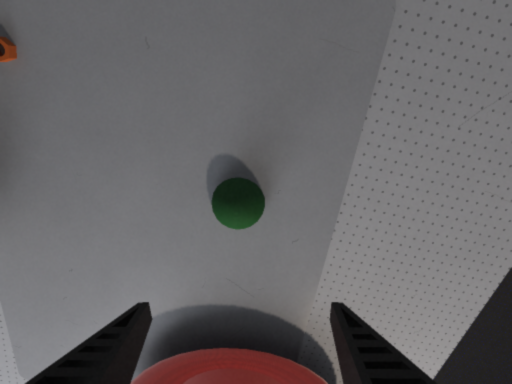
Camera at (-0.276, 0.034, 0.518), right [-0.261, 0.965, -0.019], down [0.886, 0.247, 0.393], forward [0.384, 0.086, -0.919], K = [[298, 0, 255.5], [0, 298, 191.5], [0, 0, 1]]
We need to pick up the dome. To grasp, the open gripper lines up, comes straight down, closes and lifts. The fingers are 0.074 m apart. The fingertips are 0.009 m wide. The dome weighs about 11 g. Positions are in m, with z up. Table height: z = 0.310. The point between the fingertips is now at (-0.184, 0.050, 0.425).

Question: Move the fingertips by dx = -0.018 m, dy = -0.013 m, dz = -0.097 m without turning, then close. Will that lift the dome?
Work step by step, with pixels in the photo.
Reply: Open fingertips: (183, 179) and (291, 178)
Their height above the table: 0.018 m
Way in: clear.
Between the pads: nothing. They close 0.012 m to the side of it.
Answer: No.

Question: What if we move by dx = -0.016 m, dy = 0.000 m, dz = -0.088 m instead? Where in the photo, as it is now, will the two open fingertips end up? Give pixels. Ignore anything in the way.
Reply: (199, 192) and (311, 191)

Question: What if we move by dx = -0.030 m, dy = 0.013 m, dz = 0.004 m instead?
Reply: (191, 266) and (395, 266)

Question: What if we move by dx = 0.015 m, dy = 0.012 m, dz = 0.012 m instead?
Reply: (166, 367) and (352, 368)

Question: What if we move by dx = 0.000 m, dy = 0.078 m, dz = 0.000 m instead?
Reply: (328, 348) and (500, 349)

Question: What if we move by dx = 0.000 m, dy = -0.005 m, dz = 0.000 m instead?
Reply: (139, 308) and (319, 308)

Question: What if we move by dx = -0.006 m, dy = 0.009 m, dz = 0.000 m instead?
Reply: (175, 305) and (357, 305)

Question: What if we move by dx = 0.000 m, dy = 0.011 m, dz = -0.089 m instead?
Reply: (211, 216) and (318, 215)

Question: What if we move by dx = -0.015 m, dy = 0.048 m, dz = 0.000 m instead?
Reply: (271, 309) and (455, 309)
